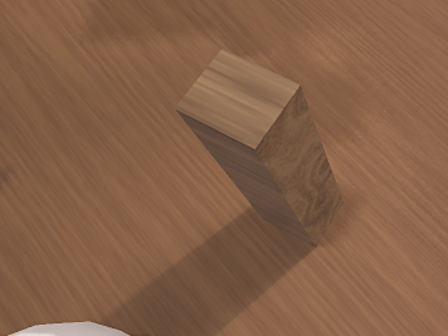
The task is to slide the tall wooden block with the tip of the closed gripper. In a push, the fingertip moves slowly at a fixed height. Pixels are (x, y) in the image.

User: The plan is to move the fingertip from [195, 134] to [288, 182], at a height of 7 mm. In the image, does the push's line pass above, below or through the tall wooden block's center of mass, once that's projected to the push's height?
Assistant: Above it

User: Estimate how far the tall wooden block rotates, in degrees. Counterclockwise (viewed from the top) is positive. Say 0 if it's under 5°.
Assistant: -32
